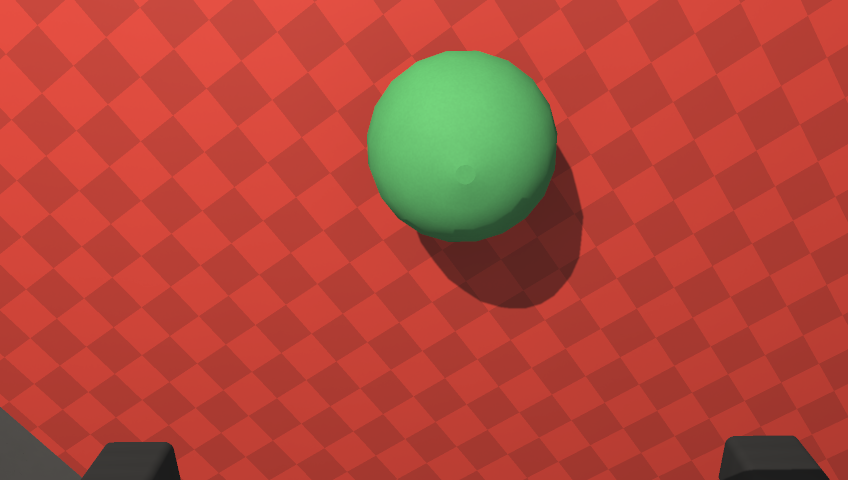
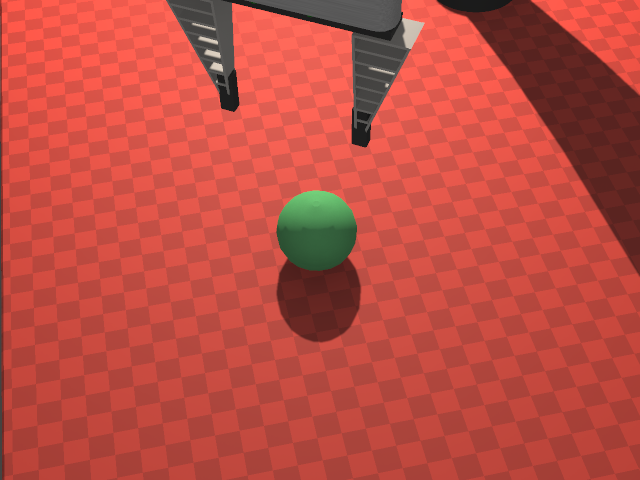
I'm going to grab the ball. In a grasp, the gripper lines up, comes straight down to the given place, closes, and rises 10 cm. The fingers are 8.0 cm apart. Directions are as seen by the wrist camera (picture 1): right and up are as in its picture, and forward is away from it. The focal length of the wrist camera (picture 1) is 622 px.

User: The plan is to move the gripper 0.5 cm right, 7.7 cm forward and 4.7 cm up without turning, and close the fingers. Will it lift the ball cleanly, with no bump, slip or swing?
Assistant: No.

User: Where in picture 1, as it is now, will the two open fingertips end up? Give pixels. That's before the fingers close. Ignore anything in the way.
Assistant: (309, 188) and (604, 181)

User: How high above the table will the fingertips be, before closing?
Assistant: 6.2 cm

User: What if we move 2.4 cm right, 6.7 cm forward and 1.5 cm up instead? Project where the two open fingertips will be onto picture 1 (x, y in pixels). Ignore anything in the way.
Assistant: (376, 310) and (690, 305)

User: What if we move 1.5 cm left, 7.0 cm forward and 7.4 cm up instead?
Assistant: (227, 86) and (533, 78)
